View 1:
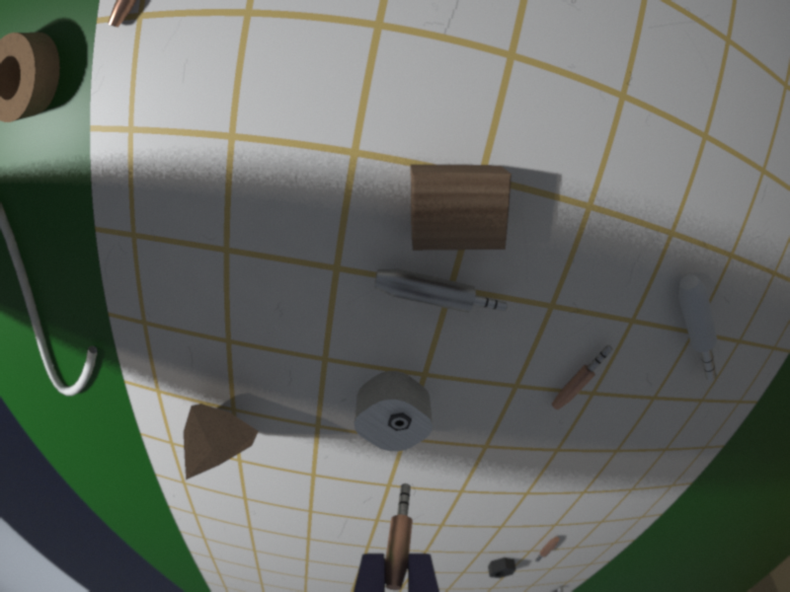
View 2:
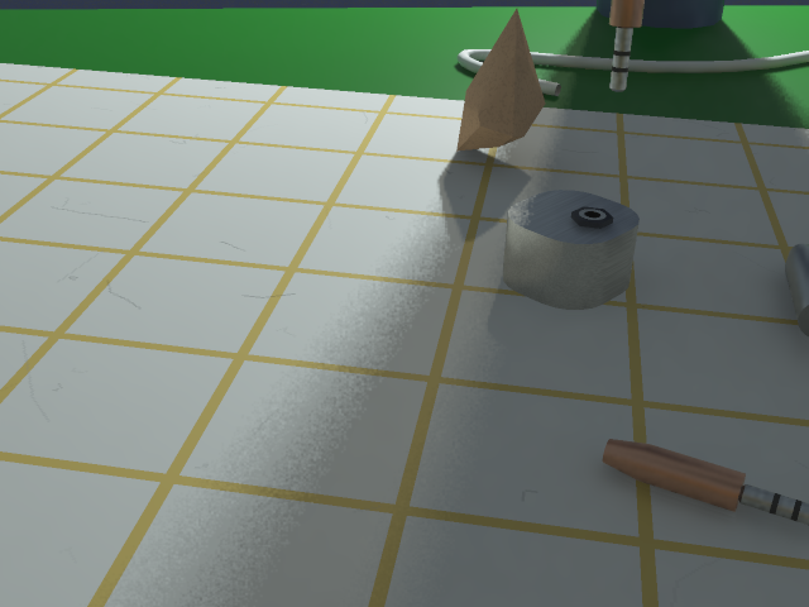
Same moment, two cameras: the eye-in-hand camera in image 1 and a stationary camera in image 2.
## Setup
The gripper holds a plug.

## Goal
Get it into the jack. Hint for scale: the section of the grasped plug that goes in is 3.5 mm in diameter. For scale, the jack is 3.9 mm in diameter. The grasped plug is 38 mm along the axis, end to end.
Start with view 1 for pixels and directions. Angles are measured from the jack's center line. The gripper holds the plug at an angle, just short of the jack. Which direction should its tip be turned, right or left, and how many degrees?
Left, 6 degrees
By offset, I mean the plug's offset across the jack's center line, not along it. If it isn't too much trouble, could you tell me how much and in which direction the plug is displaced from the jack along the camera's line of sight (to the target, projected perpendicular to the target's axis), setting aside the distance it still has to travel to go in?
1 mm toward the camera
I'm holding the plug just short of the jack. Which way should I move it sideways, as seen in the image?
Left.
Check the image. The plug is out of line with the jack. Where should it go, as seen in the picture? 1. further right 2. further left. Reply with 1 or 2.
2
